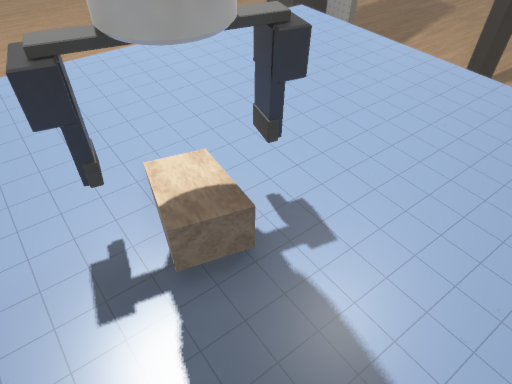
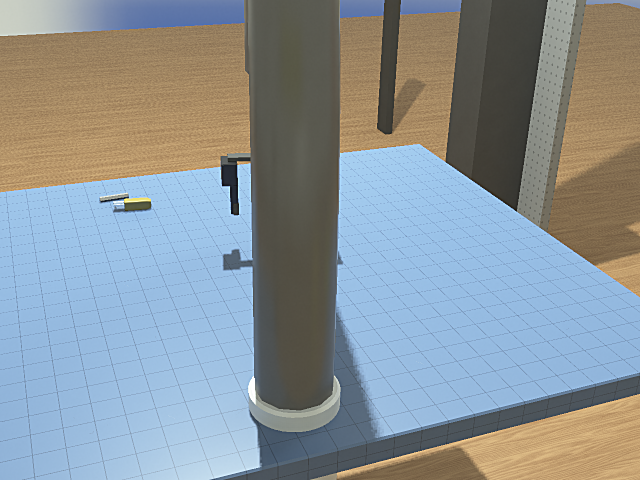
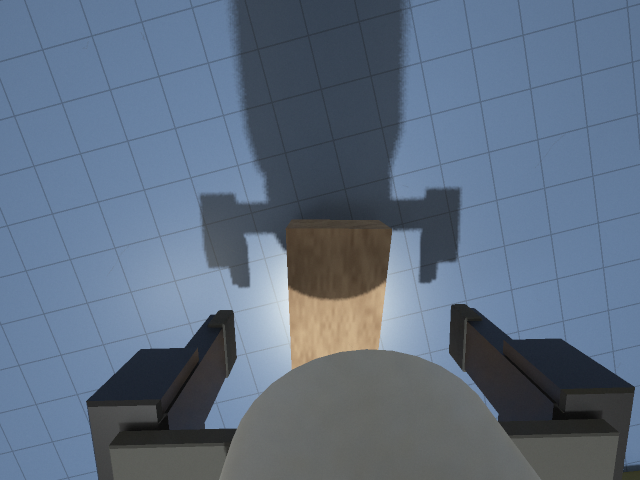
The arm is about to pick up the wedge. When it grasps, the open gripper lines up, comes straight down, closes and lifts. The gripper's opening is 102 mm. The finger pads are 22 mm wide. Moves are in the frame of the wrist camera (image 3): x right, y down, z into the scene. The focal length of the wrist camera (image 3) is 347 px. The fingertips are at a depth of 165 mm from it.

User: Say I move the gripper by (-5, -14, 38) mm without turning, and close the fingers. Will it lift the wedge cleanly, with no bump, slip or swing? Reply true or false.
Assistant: true
